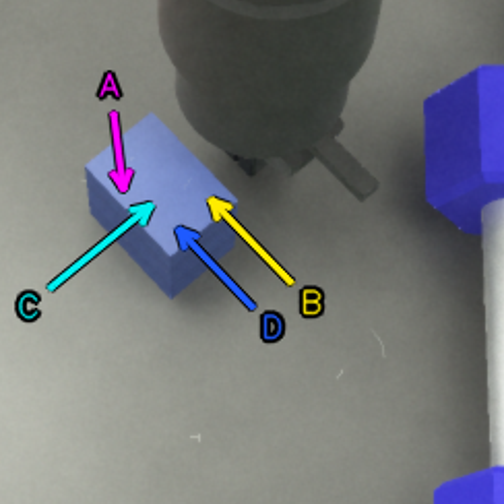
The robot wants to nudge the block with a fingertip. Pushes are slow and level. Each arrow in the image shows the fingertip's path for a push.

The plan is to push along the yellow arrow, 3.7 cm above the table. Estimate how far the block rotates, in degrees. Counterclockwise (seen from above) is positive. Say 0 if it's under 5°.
6
